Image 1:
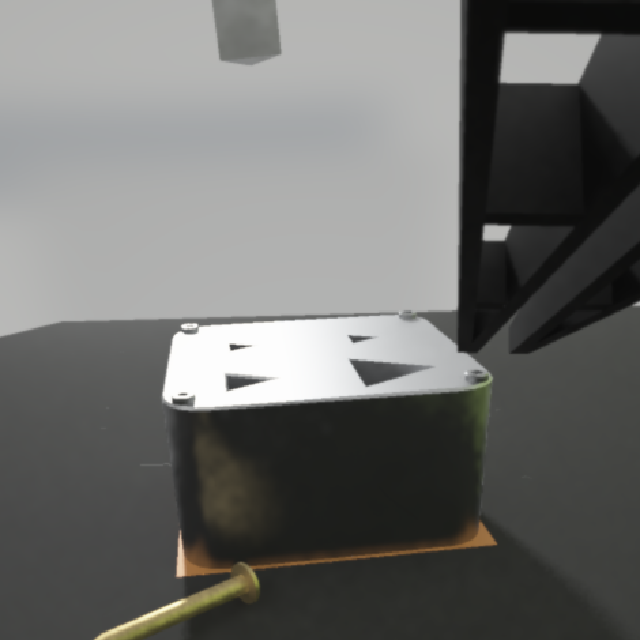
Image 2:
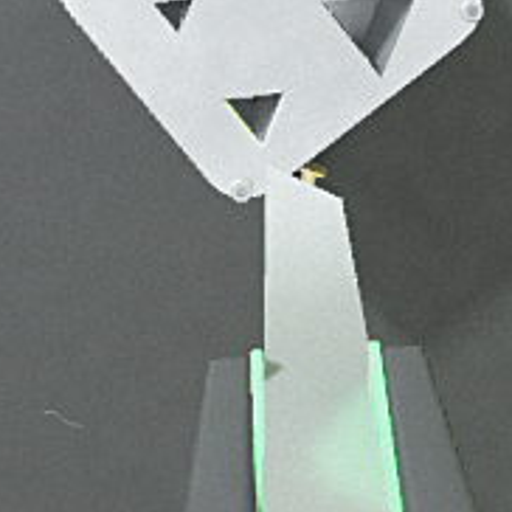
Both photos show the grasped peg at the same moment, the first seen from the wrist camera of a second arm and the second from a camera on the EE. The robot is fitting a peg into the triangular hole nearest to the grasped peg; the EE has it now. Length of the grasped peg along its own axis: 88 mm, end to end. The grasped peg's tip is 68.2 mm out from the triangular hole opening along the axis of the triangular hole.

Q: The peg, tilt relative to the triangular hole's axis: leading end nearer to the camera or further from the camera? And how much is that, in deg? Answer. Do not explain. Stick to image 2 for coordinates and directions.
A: Further, 1 degree
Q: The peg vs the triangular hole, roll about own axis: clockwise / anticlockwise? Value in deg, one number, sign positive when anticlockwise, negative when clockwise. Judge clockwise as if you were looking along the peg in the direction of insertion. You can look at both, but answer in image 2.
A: -33
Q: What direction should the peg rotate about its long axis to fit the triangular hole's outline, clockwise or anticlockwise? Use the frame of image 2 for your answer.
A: Anticlockwise
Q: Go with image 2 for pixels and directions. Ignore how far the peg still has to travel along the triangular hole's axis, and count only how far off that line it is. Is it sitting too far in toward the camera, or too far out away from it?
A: Too far in toward the camera
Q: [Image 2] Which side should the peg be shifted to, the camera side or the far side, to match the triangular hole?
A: The far side, 9.3 mm.
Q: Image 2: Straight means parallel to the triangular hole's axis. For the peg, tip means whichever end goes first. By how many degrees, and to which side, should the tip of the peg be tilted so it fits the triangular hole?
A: 4° to the left
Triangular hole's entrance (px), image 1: [243, 380]
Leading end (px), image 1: [250, 60]
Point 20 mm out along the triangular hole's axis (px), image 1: [237, 298]
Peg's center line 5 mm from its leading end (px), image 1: [247, 32]
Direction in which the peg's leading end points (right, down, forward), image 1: [0.10, 0.91, 0.41]
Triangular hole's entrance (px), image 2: [257, 113]
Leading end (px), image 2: [293, 202]
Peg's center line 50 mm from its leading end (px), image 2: [307, 431]
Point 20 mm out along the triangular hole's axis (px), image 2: [263, 145]
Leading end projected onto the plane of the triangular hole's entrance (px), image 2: [263, 73]
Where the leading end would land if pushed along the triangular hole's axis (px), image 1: [270, 370]
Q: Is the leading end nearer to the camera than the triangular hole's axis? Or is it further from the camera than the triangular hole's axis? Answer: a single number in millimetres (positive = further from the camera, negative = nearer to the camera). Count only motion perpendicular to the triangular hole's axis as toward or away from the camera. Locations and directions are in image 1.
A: 7.2
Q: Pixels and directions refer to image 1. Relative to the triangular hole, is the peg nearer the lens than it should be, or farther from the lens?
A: Farther
